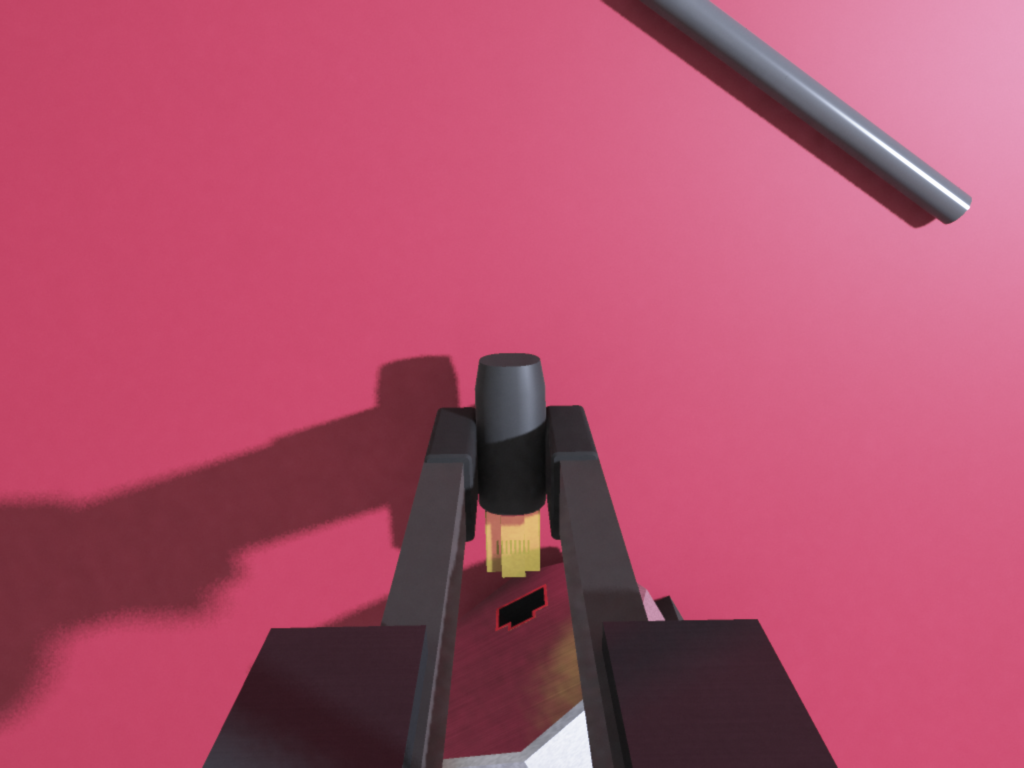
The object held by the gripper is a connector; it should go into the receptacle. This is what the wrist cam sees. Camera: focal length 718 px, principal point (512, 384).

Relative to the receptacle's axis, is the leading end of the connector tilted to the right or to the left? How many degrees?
Left, 27°
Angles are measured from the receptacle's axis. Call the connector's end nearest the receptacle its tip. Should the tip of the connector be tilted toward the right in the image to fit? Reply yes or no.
yes
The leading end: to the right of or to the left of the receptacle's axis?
Right
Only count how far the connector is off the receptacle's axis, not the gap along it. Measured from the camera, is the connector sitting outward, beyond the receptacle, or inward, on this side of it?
Inward
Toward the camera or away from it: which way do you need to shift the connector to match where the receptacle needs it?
Away
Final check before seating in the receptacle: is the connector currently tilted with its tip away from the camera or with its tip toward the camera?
It is tilted with its tip 10° away from the camera.
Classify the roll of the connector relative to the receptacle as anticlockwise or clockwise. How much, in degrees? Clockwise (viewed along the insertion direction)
0°
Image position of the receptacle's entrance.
(521, 607)
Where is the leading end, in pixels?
(513, 563)
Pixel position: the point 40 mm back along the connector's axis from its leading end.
(510, 393)
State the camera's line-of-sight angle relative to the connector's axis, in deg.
58°
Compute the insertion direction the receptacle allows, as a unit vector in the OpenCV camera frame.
[0.50, 0.83, 0.25]
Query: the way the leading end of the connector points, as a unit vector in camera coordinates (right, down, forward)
[0.02, 0.95, 0.31]
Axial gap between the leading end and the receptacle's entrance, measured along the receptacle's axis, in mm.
13.5 mm
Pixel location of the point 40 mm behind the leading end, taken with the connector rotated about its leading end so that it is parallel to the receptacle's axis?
(417, 416)
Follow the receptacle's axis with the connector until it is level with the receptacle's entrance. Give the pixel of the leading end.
(543, 609)
